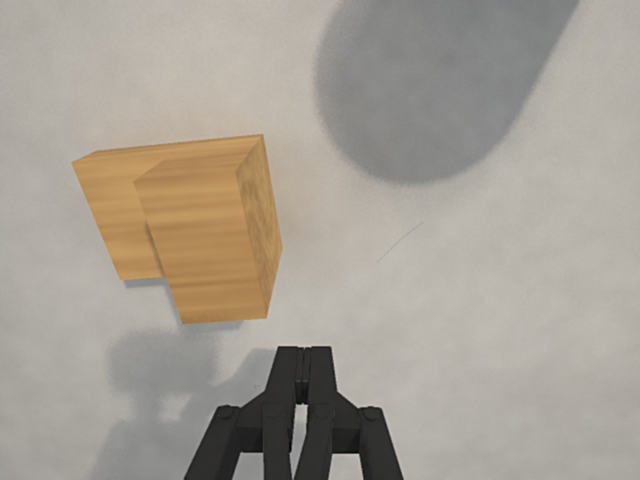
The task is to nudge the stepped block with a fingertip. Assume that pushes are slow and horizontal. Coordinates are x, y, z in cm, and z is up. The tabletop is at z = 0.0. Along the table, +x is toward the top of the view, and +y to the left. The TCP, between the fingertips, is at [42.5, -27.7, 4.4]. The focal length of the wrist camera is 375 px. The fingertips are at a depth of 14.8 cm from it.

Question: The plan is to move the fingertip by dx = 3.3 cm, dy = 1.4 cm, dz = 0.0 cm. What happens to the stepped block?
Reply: It slides, and turns counterclockwise by about 10° (seen from above).
